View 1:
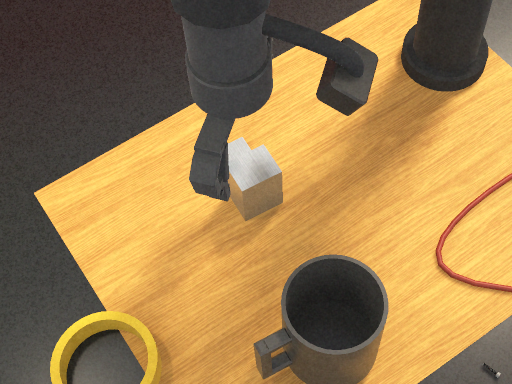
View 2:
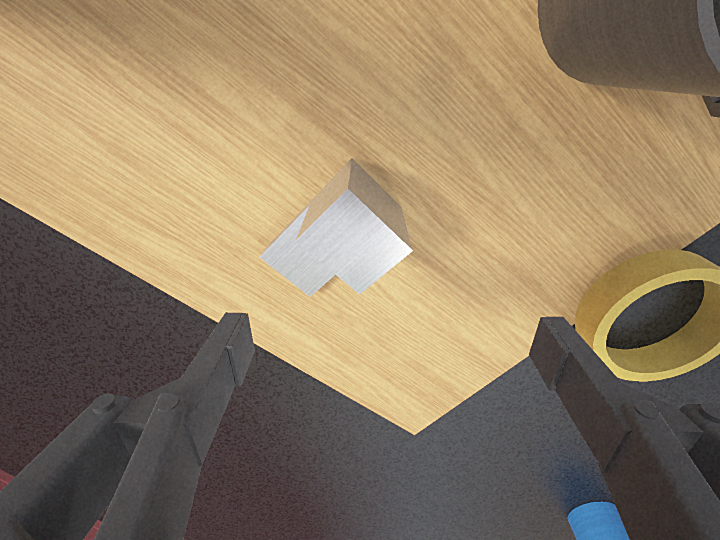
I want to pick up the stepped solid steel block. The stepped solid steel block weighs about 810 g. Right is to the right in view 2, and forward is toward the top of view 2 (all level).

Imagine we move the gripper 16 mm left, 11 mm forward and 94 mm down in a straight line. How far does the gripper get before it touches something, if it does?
All the way
